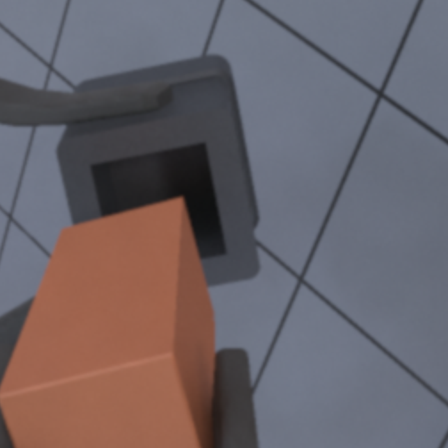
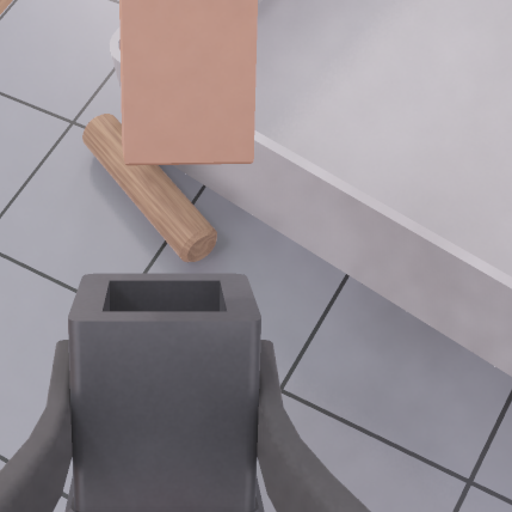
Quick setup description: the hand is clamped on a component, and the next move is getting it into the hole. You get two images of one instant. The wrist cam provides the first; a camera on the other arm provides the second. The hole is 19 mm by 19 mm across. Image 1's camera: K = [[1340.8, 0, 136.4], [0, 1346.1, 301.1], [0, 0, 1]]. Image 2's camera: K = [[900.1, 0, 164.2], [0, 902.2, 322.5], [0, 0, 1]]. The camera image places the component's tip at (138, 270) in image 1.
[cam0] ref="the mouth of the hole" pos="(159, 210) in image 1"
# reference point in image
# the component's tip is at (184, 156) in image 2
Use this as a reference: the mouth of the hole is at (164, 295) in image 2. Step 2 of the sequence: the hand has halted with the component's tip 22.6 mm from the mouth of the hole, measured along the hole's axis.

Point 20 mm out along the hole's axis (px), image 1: (156, 243)
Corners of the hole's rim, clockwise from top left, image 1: (89, 165), (205, 141), (227, 254), (114, 275)
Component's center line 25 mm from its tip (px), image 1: (130, 325)
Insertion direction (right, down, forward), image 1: [0.04, -0.31, 0.95]
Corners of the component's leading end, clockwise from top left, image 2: (122, 149), (235, 148), (253, 164), (124, 165)
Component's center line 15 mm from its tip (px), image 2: (184, 52)
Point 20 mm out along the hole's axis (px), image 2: (164, 170)
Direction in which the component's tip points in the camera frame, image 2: [0.00, 0.95, 0.31]
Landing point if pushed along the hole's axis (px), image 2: (183, 300)
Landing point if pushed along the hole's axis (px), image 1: (143, 230)
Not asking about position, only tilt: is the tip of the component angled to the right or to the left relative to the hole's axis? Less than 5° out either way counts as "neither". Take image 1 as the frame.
neither
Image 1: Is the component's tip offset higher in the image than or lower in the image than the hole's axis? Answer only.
Lower
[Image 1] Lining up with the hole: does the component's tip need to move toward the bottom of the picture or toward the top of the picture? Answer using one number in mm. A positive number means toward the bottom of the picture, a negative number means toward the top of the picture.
-4
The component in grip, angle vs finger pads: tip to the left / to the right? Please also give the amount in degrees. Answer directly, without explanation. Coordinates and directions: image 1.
3.1° right
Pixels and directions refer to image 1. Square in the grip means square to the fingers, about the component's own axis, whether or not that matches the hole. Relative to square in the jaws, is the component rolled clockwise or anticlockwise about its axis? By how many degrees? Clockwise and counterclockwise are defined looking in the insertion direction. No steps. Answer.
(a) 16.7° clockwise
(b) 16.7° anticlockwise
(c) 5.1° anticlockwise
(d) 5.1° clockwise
b
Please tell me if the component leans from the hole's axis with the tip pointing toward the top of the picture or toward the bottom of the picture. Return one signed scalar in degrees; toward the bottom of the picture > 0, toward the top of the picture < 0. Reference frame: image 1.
+0.1
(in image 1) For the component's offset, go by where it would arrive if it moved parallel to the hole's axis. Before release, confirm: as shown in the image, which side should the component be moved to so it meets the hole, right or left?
Right
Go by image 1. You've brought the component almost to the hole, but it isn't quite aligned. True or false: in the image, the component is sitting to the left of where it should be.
True
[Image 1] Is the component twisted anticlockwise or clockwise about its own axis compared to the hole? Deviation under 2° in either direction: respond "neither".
Anticlockwise
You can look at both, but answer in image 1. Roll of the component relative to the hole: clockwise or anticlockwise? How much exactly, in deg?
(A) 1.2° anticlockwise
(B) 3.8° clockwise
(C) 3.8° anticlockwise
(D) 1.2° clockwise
C
